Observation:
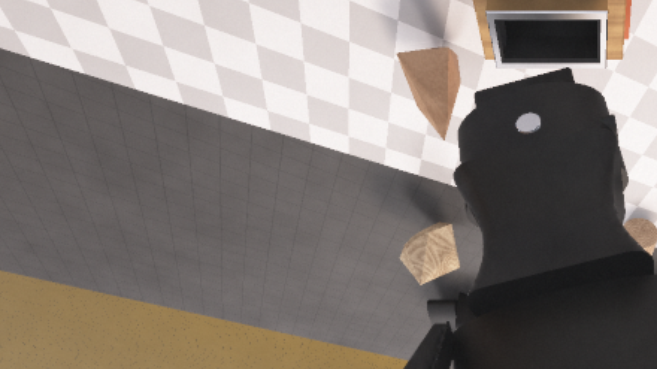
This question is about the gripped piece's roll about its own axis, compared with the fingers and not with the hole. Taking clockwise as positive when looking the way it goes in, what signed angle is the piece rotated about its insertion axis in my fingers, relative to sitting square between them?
-7.8°

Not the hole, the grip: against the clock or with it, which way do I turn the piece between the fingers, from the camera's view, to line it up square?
with

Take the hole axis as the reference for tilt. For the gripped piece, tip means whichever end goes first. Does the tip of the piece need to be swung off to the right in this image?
Yes.

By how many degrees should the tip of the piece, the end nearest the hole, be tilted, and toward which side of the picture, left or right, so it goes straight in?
11.1° to the right

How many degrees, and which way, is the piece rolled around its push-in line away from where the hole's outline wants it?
7.8° counterclockwise.

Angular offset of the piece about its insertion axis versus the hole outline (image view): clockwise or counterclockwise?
counterclockwise

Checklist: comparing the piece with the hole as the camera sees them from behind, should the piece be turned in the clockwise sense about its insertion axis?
Yes

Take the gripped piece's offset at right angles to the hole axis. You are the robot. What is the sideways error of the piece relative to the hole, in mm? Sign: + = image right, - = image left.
-6 mm

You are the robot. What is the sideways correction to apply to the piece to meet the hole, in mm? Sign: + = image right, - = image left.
+6 mm

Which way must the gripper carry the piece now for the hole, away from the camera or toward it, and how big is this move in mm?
Toward the camera, 6 mm.

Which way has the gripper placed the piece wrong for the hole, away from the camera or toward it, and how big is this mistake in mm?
Away from the camera, 6 mm.

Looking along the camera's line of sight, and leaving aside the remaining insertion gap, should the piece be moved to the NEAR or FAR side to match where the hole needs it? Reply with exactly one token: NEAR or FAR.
NEAR
